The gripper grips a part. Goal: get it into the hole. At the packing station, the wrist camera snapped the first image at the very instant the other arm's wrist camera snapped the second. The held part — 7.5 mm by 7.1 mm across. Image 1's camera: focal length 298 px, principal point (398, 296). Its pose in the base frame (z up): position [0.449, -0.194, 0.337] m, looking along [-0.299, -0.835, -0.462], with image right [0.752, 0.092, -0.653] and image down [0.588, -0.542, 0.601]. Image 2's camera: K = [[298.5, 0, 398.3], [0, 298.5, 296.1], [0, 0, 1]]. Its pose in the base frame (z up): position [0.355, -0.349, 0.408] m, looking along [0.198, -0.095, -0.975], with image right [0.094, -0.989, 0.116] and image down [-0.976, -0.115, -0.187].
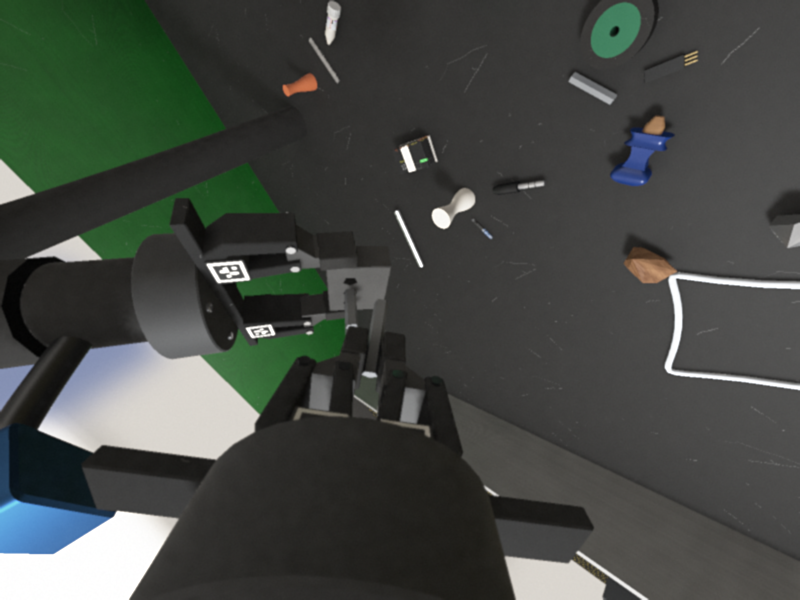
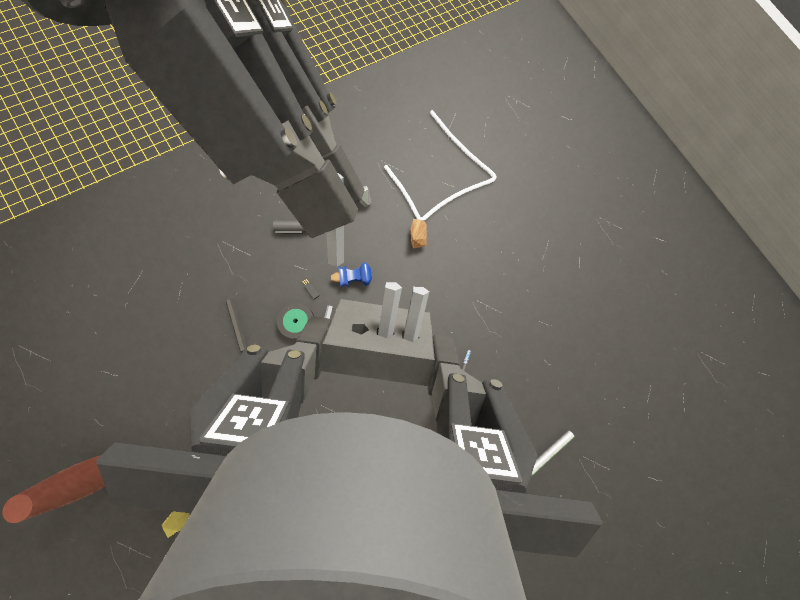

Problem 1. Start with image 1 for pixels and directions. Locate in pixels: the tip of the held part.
(381, 302)
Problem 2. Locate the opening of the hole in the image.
(350, 281)
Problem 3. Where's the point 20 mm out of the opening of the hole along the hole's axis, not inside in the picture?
(352, 309)
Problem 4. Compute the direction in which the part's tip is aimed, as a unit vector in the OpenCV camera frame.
[0.10, -0.81, 0.57]
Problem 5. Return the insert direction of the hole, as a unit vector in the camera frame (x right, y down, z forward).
[-0.13, -0.85, 0.52]
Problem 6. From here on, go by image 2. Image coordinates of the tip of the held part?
(335, 261)
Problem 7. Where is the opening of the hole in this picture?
(359, 328)
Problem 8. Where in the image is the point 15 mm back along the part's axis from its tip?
(335, 234)
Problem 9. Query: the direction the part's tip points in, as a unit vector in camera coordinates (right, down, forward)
[-0.12, 0.72, 0.69]
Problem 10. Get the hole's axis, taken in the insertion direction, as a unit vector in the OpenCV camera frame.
[-0.16, 0.85, 0.49]
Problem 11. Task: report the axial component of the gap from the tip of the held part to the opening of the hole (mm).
25.2 mm
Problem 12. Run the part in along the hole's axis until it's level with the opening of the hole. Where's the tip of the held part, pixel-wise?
(333, 306)
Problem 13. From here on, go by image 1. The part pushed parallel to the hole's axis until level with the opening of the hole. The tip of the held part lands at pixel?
(377, 265)
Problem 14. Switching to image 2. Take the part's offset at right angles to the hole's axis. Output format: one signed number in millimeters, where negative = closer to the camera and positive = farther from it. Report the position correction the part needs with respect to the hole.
-17.1
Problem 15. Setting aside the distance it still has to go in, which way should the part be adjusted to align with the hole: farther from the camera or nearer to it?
Nearer
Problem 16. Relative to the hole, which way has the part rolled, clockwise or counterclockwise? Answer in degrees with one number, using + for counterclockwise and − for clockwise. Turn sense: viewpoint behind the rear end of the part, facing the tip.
2
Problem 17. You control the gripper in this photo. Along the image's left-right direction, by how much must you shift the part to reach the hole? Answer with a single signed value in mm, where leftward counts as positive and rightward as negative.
-13.8 mm
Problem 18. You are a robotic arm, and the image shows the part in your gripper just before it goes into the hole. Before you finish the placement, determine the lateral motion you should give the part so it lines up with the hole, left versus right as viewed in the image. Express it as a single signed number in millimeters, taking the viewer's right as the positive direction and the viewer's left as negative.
+13.8 mm
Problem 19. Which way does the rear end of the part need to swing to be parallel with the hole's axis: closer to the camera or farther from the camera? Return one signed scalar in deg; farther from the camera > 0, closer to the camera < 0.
13
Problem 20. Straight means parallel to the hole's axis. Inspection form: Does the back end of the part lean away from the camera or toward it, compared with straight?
The back end leans 13° toward the camera.
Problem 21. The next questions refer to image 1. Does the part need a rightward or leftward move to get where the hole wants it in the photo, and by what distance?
Leftward, 16.6 mm
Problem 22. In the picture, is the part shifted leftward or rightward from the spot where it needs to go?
It's shifted rightward.
